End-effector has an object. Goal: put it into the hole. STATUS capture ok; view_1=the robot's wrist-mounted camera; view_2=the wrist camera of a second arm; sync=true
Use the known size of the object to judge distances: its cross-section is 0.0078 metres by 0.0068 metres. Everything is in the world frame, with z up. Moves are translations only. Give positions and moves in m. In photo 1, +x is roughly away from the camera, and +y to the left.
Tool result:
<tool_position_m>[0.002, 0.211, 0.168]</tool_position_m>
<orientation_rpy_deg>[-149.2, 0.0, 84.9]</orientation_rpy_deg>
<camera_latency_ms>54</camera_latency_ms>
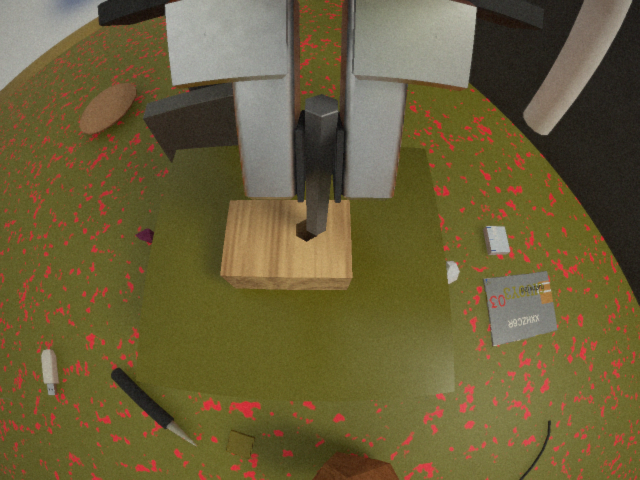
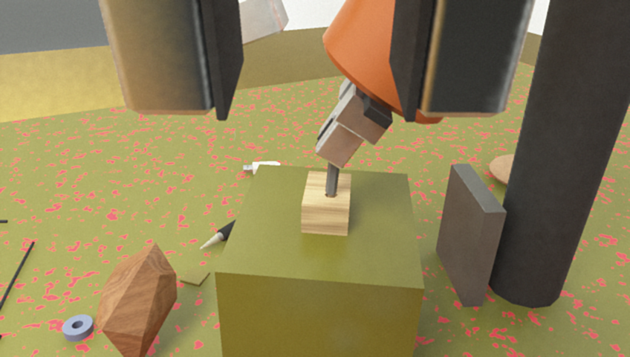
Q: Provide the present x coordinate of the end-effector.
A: 0.002 m

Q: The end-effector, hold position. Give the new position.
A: [0.002, 0.211, 0.168]

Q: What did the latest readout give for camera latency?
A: 54 ms

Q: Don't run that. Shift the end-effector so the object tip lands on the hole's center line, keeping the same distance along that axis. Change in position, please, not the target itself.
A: [0.000, 0.004, 0.000]
